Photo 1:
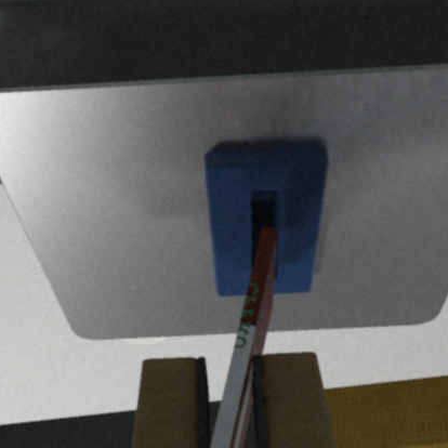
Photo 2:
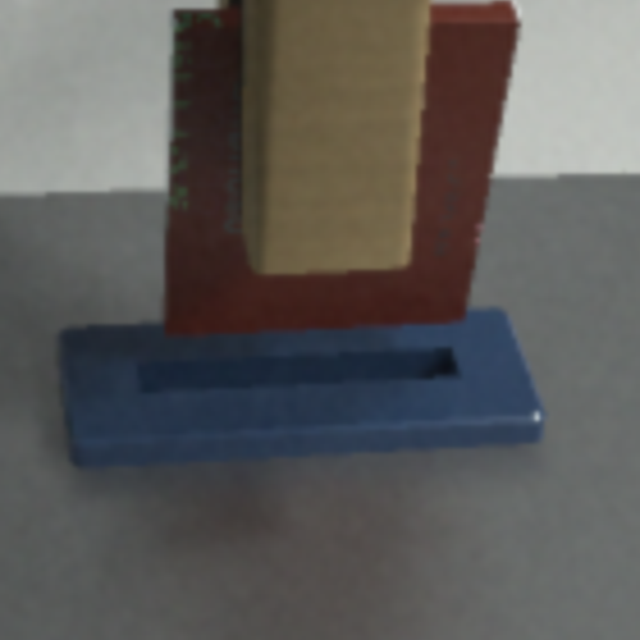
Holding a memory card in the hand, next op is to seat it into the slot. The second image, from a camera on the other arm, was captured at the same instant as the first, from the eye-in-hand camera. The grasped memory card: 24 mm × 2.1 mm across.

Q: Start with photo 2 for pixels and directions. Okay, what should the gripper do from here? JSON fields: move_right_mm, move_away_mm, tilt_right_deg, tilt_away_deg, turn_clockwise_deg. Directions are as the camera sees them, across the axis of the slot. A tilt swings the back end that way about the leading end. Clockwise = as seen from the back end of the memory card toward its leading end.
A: {"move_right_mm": -1.0, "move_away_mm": -0.3, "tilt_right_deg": -2, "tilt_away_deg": 15, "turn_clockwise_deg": -1}

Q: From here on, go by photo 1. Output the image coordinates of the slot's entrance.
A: (265, 238)

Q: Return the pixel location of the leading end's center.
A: (268, 269)

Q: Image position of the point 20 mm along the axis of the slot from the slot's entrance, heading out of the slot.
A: (275, 367)

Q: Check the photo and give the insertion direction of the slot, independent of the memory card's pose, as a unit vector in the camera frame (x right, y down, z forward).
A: [-0.03, -0.83, 0.56]

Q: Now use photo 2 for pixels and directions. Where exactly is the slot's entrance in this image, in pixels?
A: (298, 369)

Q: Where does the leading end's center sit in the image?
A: (314, 321)

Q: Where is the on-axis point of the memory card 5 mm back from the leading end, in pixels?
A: (318, 279)

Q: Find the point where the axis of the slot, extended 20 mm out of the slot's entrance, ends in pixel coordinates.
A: (309, 152)

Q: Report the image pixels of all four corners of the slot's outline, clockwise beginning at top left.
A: (135, 362), (451, 347), (461, 376), (140, 393)

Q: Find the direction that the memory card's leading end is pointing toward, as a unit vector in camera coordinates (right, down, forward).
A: [-0.09, 0.56, 0.82]

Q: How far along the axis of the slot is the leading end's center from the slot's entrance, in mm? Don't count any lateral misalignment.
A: 4.6 mm

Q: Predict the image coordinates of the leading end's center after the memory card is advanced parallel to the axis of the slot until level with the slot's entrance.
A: (311, 368)

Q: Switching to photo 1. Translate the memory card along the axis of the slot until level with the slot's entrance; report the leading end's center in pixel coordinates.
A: (265, 242)
